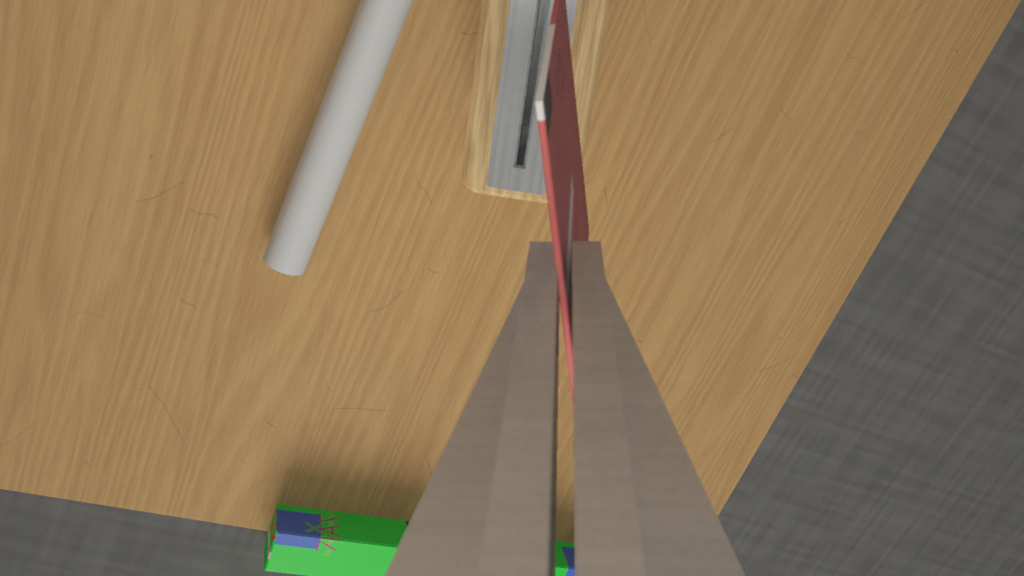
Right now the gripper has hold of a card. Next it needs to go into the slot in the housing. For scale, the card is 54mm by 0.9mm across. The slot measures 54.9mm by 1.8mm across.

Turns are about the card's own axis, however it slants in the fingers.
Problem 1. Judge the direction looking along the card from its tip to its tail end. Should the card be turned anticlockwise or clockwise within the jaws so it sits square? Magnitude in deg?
anticlockwise, 5°
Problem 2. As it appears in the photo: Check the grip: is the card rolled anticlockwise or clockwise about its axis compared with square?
anticlockwise
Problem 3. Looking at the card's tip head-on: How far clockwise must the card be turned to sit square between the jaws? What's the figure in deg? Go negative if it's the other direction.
-5
